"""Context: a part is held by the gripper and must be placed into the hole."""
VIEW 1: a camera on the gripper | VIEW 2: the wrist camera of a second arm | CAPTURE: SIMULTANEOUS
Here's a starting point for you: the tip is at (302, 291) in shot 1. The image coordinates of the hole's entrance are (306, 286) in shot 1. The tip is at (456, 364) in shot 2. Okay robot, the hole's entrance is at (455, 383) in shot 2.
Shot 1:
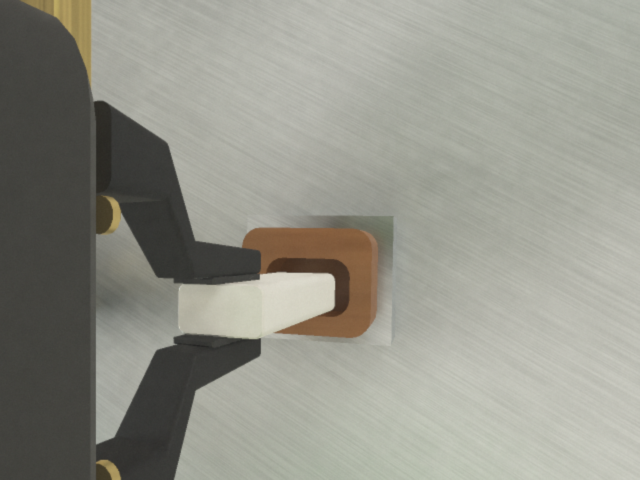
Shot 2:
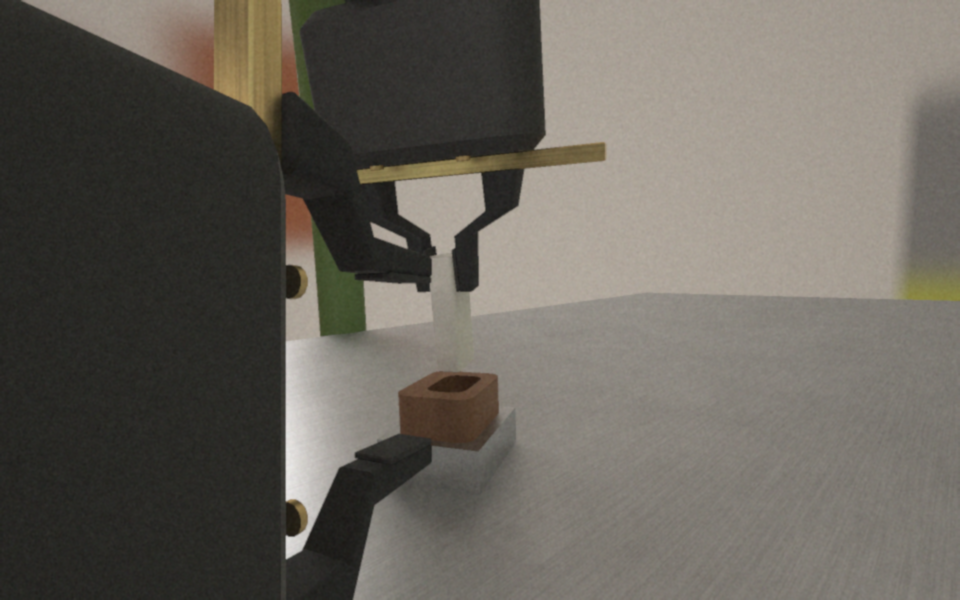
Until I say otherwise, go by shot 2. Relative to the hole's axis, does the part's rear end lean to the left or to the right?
left
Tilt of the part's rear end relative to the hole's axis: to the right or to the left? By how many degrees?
left, 2 deg
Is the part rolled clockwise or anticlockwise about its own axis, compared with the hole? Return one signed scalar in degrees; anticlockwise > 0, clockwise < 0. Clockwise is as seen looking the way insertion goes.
1
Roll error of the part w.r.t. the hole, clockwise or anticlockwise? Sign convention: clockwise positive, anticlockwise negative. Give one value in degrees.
-1
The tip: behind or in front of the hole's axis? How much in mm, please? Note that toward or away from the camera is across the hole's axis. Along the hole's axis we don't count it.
behind, 0.6 mm
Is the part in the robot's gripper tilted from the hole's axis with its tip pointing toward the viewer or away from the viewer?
away
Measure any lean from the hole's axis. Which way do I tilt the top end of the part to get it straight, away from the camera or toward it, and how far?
Away from the camera, 6 degrees
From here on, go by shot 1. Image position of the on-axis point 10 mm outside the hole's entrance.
(298, 289)
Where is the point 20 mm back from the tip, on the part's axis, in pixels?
(275, 297)
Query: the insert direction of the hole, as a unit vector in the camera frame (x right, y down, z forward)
[0.23, 0.01, 0.97]
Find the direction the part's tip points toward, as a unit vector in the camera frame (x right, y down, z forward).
[0.33, 0.01, 0.94]
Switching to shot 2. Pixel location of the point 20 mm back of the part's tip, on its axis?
(452, 319)
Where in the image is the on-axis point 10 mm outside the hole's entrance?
(454, 360)
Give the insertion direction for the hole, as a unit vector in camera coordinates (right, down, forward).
[0.03, 0.99, 0.10]
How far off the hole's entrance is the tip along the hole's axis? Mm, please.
8.2 mm
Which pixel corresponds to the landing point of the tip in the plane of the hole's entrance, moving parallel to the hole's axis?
(457, 382)
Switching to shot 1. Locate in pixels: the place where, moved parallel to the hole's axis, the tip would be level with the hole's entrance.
(309, 289)
